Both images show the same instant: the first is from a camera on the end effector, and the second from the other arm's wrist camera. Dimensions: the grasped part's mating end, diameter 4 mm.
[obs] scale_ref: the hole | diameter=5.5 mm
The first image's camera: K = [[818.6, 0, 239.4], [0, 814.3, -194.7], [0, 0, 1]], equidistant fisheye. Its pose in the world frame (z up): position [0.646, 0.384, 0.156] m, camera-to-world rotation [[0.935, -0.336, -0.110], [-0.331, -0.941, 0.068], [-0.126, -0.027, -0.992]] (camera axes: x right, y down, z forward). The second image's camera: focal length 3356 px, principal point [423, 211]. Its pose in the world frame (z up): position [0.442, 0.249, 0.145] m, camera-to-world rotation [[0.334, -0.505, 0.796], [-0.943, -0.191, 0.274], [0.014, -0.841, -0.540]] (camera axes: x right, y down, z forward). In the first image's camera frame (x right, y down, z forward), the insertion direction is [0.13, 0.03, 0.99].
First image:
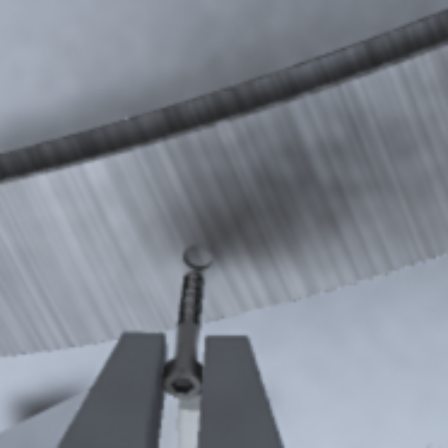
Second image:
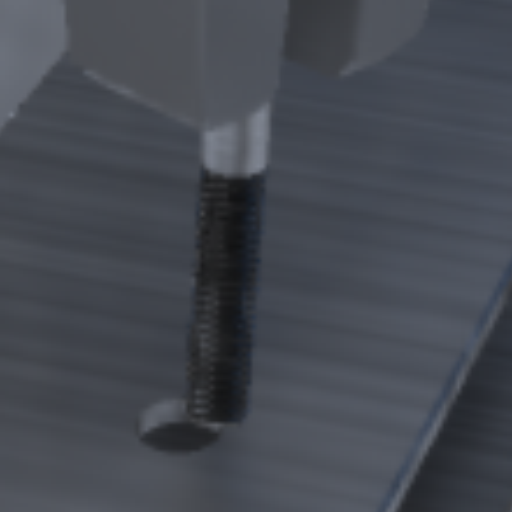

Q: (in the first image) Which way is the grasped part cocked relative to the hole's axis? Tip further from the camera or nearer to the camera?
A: Further
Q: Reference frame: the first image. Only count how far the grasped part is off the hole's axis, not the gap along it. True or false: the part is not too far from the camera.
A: False
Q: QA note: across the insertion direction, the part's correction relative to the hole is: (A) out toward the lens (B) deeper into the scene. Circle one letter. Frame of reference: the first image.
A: A
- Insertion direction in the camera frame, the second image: [-0.01, 0.84, 0.54]
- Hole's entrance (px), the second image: [179, 426]
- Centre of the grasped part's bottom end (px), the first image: [193, 279]
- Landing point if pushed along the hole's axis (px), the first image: [196, 272]
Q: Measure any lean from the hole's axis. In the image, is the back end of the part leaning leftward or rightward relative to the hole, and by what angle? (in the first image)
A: Rightward, 7°
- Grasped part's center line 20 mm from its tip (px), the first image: [187, 340]
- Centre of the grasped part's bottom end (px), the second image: [215, 413]
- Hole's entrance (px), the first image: [197, 258]
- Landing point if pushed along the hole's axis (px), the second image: [216, 449]
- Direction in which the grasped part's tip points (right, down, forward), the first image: [0.00, 0.03, 1.00]
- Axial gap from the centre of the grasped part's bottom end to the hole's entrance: 2.7 mm
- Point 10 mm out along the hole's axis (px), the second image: [175, 291]
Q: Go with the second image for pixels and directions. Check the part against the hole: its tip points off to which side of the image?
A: Left
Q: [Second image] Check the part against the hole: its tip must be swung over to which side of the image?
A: Right
